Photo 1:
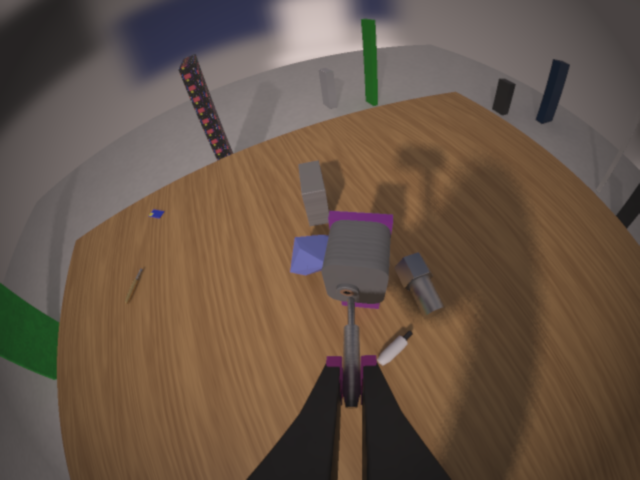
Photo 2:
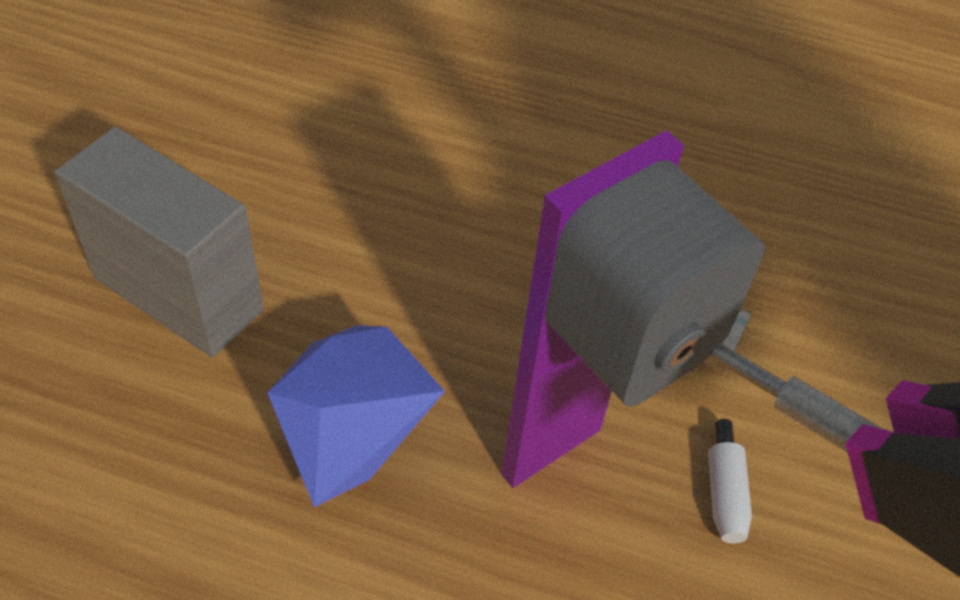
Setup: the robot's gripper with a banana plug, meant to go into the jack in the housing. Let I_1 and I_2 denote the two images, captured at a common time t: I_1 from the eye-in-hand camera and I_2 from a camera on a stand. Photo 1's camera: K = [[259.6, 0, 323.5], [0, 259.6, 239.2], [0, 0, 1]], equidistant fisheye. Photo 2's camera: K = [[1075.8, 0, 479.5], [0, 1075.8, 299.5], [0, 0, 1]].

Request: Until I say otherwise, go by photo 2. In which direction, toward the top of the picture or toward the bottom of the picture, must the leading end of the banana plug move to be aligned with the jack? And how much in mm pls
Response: Down, 5.1 mm
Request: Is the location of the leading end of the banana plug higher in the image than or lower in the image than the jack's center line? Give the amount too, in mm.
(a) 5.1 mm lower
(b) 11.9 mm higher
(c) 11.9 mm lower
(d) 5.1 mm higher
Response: d
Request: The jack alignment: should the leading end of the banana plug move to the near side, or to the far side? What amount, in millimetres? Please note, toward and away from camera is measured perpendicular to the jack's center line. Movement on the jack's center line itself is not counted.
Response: Far side, 2.3 mm
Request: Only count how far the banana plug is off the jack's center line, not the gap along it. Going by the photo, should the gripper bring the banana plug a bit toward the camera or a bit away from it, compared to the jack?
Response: A bit away from the camera, 2.3 mm.
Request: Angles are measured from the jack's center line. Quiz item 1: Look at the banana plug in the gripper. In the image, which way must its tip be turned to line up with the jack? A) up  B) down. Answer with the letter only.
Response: A
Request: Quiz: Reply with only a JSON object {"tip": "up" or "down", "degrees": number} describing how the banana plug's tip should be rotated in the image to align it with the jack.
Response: {"tip": "up", "degrees": 12.7}
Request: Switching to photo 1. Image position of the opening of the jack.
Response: [347, 292]
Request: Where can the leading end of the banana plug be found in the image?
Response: [350, 298]
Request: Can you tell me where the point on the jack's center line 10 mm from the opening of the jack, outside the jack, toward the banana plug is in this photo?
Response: [344, 309]
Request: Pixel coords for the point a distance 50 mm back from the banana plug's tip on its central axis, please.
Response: [351, 389]
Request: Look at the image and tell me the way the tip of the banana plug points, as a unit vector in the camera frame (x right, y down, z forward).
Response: [0.05, -0.69, 0.72]
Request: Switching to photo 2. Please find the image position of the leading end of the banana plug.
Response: [714, 349]
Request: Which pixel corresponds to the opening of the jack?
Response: [684, 352]
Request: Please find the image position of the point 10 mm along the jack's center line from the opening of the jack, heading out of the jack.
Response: [715, 383]
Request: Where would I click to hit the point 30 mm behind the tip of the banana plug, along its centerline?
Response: [835, 422]
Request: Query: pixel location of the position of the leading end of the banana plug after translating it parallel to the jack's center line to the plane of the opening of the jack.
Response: [698, 334]
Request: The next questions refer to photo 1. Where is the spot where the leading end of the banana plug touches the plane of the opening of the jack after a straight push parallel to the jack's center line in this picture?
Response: [352, 289]
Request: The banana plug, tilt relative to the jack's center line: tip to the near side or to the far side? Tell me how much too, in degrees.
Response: Far side, 10.8°
